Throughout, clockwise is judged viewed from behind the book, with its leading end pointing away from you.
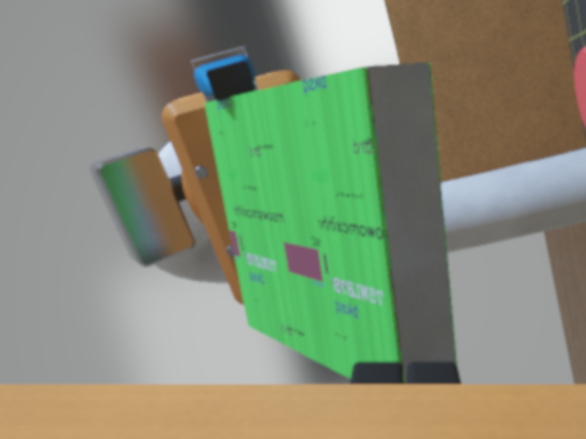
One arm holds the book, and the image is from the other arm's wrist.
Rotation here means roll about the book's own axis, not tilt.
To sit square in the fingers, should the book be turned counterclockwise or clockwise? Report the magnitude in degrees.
clockwise, 11 degrees
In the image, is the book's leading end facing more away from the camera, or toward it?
toward
